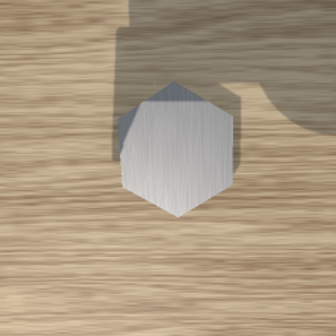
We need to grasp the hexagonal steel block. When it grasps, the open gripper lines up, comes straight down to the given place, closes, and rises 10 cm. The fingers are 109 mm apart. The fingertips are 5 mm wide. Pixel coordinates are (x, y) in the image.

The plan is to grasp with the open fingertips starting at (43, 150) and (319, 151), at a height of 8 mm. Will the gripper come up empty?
No
